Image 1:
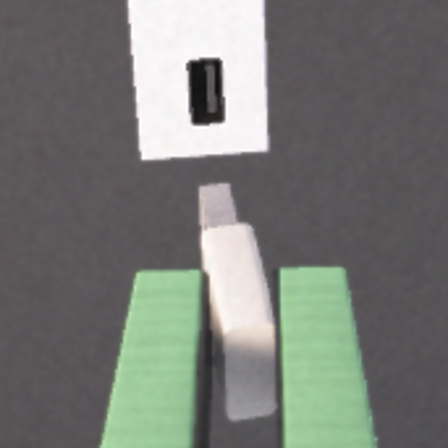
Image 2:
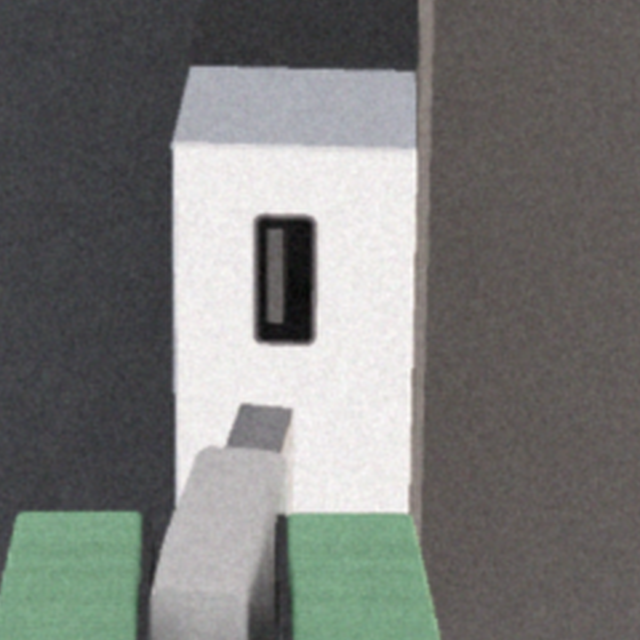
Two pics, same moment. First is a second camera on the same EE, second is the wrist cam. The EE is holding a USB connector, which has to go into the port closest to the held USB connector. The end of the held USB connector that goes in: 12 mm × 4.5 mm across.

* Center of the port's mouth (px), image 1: (206, 91)
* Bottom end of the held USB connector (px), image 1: (215, 215)
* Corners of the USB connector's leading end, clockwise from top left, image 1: (198, 185), (229, 181), (231, 243), (201, 247)
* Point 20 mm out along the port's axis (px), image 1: (212, 162)
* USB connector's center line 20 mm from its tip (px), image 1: (237, 313)
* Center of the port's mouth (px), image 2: (284, 280)
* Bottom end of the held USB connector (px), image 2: (266, 471)
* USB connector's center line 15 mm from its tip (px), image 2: (235, 575)
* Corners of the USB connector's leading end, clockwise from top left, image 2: (238, 400), (295, 405), (293, 542), (237, 536)
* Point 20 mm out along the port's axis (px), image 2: (273, 389)
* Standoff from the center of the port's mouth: 32.8 mm
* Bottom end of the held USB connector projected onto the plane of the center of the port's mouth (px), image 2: (286, 280)
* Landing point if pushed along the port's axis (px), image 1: (205, 92)
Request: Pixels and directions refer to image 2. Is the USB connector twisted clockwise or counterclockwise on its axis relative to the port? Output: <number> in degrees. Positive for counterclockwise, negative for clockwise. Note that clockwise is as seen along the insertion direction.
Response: 0
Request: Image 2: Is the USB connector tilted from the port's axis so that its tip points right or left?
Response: Right
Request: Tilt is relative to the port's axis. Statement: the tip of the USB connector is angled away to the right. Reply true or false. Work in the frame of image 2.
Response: true
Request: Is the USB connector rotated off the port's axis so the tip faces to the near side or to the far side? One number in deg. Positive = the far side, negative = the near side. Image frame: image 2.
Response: 2
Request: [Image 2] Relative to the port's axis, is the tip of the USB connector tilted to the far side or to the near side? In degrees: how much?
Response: Far side, 2°
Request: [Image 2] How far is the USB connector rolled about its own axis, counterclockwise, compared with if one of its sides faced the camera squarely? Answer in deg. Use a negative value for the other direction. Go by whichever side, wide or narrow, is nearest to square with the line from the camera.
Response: 14
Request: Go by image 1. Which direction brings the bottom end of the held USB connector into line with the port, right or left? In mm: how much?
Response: Right, 0.1 mm
